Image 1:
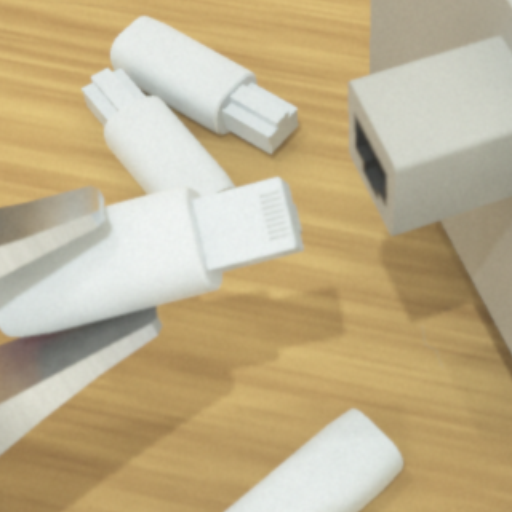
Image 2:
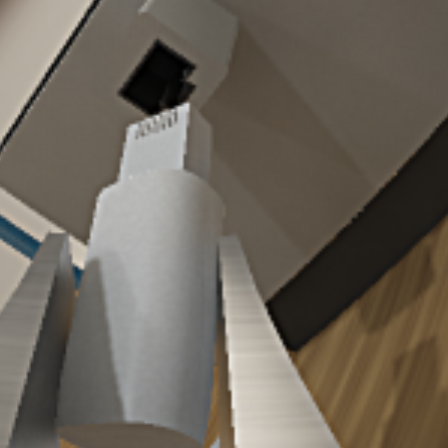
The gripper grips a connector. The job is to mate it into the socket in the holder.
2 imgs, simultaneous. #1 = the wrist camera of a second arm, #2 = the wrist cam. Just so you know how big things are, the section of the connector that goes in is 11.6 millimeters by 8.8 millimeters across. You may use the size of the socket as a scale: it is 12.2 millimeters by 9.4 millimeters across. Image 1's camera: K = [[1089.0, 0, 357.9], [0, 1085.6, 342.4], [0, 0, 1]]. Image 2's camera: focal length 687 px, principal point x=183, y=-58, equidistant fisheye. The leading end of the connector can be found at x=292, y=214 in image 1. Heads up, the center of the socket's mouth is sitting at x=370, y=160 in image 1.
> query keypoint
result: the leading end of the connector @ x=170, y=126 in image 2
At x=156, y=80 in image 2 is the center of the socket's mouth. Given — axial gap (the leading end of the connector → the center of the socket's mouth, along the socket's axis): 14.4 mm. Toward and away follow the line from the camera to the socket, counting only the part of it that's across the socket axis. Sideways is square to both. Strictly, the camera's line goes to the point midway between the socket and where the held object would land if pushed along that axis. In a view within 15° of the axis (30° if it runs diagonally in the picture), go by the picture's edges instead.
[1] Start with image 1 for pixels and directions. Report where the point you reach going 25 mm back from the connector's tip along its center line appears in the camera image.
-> x=147, y=252
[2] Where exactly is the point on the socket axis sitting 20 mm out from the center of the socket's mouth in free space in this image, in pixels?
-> x=252, y=198
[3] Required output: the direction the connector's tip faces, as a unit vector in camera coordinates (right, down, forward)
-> [0.96, -0.23, -0.14]
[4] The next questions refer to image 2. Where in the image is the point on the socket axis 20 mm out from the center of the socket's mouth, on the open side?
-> x=130, y=133
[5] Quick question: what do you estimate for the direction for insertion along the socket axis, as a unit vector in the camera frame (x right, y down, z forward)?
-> [0.16, -0.22, 0.96]
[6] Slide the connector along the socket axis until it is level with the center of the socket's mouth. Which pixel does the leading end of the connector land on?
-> x=184, y=88
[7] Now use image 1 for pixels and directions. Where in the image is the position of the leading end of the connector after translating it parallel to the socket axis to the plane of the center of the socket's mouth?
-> x=374, y=187
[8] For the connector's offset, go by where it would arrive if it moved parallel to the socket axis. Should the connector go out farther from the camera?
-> No
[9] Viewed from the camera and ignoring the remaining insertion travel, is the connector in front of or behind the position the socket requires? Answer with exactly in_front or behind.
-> behind
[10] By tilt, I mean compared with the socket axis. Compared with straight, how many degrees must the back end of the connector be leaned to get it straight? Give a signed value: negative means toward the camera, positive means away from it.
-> -19.3°
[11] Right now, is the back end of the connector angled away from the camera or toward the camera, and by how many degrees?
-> Away from the camera, 19.3 degrees
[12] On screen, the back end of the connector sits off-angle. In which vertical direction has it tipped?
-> Up
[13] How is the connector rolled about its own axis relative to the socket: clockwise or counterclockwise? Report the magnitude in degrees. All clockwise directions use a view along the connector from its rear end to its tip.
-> 25.0 deg clockwise
